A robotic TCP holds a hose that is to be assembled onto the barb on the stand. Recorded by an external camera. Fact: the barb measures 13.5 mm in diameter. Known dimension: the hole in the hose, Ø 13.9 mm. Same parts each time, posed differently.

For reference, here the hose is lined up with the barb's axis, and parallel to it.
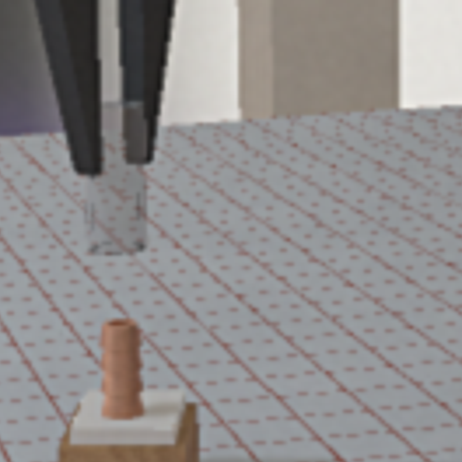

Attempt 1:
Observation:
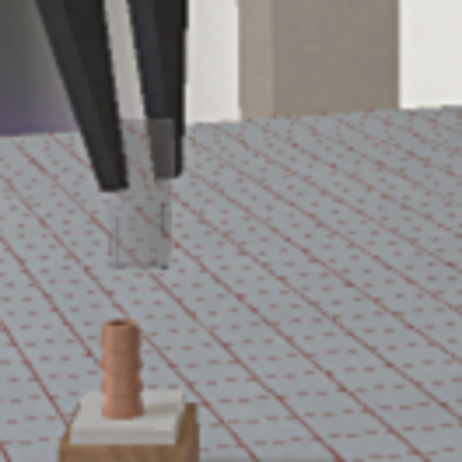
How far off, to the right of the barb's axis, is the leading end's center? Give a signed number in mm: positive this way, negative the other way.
6
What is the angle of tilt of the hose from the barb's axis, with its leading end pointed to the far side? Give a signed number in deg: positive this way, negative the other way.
-7
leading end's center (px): (139, 267)
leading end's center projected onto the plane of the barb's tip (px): (141, 333)
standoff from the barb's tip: 20 mm

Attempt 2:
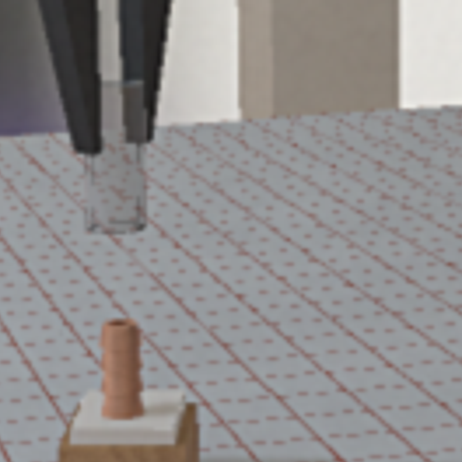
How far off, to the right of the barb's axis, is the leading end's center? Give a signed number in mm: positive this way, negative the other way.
0
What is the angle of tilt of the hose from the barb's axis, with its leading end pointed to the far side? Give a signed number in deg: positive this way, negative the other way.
0
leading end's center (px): (116, 228)
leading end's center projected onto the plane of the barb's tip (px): (119, 323)
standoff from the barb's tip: 29 mm

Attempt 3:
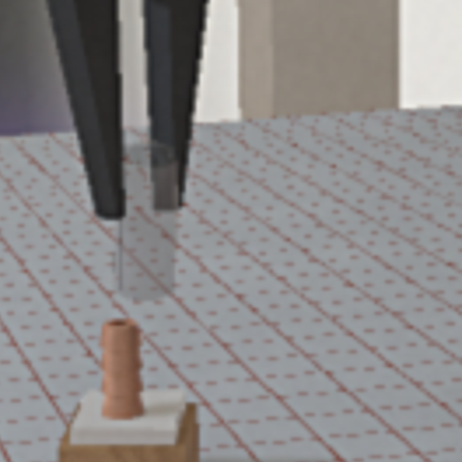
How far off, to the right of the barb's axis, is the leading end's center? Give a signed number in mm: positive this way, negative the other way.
8
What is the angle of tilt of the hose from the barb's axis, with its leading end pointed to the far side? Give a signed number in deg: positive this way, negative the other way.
16
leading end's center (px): (144, 286)
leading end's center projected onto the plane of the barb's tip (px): (145, 328)
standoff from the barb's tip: 13 mm

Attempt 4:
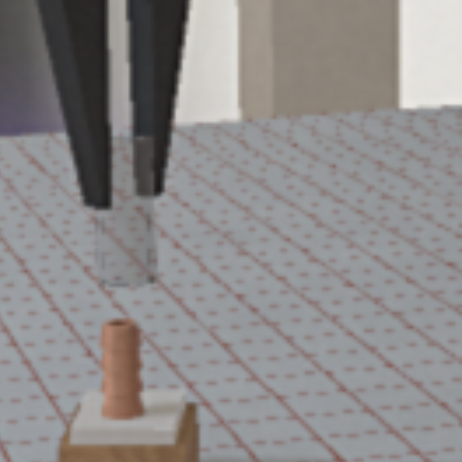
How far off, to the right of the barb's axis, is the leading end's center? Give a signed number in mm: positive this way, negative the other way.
3
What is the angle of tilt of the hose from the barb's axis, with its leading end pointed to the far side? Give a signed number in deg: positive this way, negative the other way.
-5
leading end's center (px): (128, 281)
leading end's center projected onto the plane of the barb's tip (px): (129, 322)
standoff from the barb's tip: 13 mm

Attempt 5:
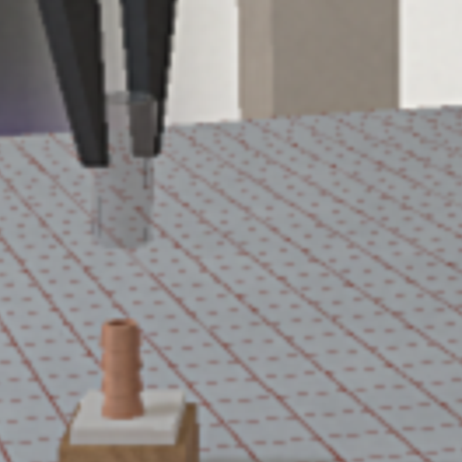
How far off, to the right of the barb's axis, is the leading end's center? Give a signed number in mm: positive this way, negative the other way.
1
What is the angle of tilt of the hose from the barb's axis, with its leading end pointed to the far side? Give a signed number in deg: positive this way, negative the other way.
5
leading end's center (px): (121, 240)
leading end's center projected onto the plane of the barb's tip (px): (124, 323)
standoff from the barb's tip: 25 mm

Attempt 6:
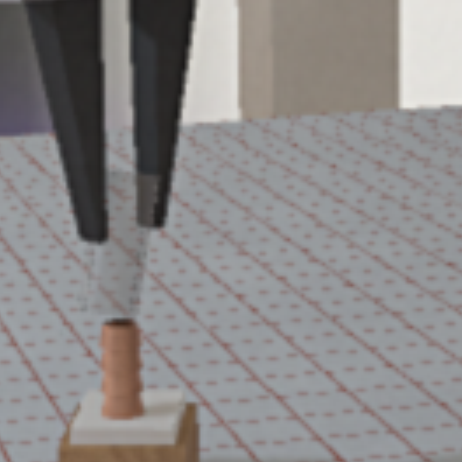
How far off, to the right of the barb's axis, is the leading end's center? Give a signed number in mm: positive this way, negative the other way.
-4
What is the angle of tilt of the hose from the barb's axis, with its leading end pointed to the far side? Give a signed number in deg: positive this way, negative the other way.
-13
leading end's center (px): (106, 314)
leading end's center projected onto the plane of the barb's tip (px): (107, 323)
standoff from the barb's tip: 3 mm
